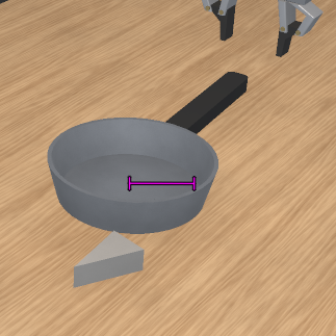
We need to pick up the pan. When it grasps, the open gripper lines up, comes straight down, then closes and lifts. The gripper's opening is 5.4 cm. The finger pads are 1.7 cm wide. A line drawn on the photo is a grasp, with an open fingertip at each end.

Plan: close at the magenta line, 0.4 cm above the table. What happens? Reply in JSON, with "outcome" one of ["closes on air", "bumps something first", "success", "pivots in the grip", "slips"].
{"outcome": "bumps something first"}
